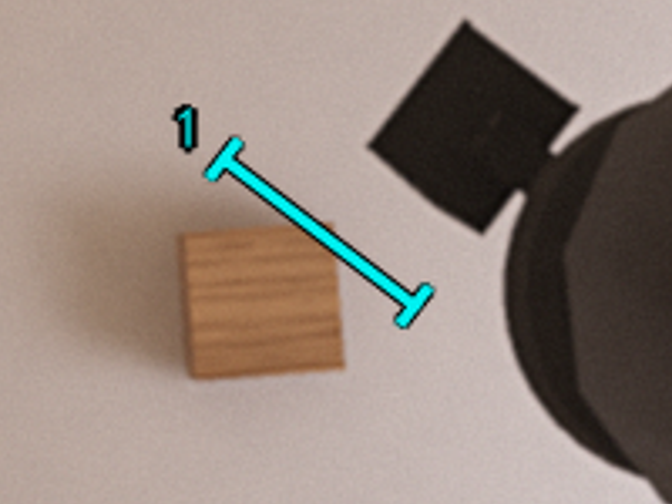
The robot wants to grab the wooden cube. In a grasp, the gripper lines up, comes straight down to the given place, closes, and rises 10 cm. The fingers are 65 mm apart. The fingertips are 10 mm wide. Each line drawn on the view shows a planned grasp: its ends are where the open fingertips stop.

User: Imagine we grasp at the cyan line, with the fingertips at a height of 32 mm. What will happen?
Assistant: It slips out as the fingers close.
